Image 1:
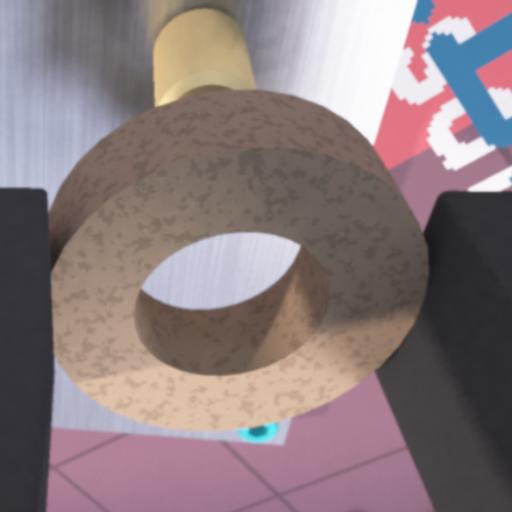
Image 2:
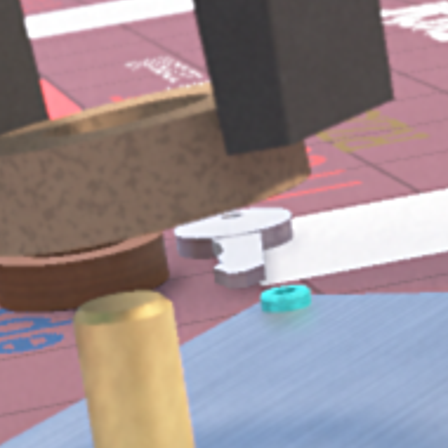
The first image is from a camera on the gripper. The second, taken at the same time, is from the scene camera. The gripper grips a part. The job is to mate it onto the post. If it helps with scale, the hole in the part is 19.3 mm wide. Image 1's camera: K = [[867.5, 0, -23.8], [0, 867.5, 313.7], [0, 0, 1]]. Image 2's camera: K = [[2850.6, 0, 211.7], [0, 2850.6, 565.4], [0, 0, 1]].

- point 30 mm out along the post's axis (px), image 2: (75, 27)
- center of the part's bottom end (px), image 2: (148, 211)
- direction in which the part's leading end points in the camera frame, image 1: [0.04, -0.66, 0.75]
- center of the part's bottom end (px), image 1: (212, 243)
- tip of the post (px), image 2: (120, 302)

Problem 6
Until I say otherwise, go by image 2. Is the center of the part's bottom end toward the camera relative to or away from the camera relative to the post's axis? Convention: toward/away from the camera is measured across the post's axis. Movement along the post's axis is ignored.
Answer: away

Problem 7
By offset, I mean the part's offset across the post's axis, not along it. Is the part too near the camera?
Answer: No
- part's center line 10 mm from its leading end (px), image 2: (127, 124)

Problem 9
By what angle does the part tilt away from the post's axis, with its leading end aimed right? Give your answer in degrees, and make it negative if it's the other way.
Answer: 5

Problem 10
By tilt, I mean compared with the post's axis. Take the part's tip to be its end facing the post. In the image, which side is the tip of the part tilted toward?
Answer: Right
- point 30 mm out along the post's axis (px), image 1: (230, 300)
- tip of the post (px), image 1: (207, 122)
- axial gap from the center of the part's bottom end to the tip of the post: 8 mm

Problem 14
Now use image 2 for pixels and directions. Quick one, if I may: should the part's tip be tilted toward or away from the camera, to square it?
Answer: Away
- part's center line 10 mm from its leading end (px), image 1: (228, 303)
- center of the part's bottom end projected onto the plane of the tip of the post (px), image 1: (208, 205)
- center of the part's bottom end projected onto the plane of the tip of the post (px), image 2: (158, 277)
